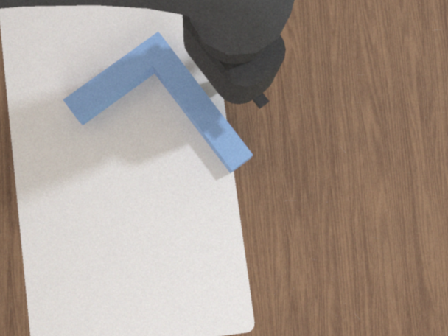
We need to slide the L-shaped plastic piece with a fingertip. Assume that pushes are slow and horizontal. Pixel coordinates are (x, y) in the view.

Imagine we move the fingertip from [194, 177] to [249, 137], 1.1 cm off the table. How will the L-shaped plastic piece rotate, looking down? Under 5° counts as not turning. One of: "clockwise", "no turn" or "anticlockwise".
anticlockwise
